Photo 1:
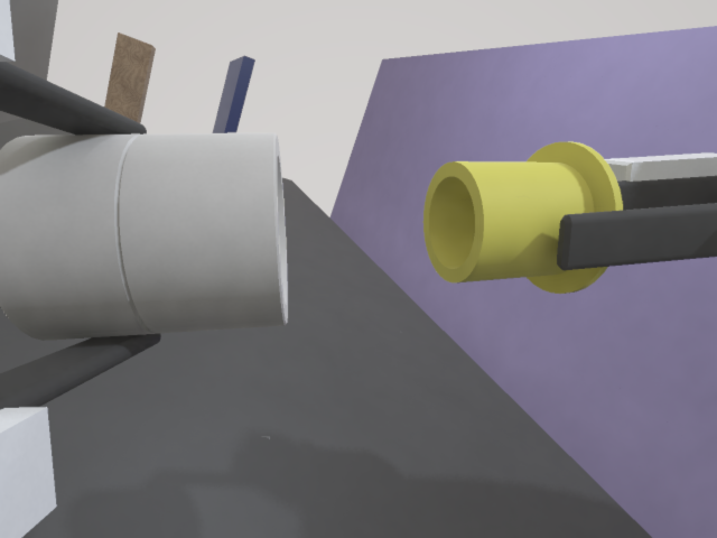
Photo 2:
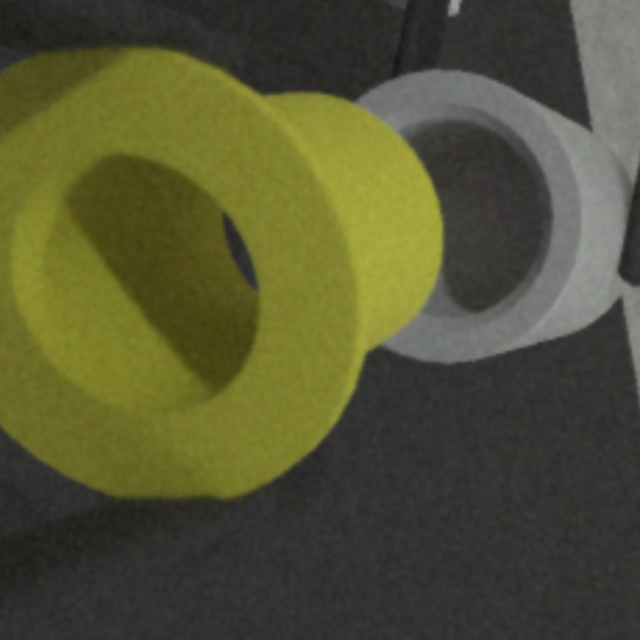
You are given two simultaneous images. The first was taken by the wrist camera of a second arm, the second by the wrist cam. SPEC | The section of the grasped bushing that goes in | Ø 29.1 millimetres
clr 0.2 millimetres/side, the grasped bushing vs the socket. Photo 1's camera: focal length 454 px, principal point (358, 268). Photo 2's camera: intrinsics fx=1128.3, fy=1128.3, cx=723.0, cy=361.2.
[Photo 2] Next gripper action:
Swing the grasped bushing's tail end 10.7 deg toward the top of the picture, pivoting on its leading end. Shift the grasped bushing 2.5 mm toward the top of the picture. Then push it straight in.
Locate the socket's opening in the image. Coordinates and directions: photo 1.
(282, 230)
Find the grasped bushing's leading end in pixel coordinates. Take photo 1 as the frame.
(449, 223)
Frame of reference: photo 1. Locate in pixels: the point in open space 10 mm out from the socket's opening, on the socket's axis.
(326, 229)
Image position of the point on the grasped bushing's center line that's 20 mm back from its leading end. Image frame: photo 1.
(519, 220)
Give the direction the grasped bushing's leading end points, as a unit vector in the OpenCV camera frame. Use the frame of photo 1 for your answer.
[-0.95, 0.06, -0.30]
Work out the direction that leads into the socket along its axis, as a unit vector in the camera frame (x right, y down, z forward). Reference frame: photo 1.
[-0.99, 0.05, -0.12]
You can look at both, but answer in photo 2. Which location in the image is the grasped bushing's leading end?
(316, 226)
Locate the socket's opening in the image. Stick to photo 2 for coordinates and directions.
(441, 218)
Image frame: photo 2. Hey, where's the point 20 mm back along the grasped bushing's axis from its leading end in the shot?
(216, 260)
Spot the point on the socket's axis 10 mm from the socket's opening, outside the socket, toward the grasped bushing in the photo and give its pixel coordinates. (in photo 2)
(416, 215)
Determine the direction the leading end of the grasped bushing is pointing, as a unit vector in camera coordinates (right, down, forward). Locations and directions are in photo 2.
[0.13, -0.27, 0.95]
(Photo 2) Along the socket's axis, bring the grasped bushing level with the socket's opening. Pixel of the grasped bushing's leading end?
(441, 235)
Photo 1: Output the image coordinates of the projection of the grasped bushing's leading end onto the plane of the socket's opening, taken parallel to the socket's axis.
(282, 229)
